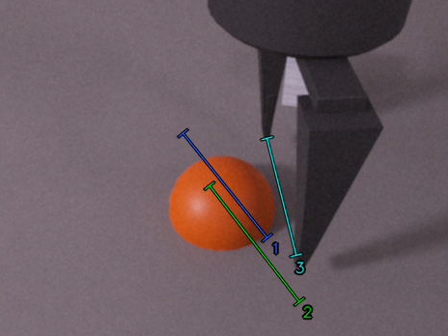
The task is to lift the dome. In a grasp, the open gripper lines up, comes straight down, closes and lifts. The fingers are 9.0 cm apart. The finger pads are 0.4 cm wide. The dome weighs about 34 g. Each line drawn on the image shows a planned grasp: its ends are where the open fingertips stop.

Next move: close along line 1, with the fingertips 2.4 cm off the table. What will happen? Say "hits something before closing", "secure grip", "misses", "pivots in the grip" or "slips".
slips
